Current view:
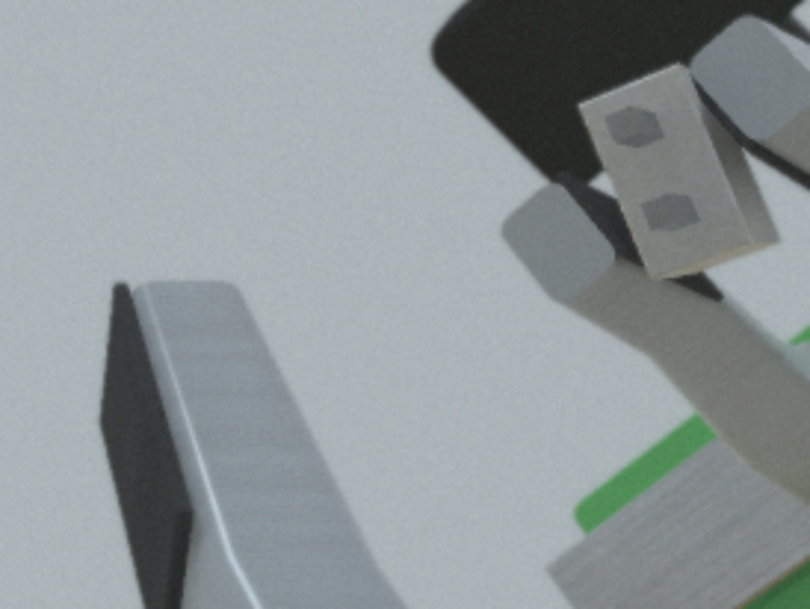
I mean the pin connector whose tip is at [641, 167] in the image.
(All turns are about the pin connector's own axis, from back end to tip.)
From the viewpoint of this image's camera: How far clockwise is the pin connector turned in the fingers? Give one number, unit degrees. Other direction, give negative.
20

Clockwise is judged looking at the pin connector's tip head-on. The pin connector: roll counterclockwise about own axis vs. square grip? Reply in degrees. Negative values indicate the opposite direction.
-20

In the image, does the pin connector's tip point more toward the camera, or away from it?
Toward
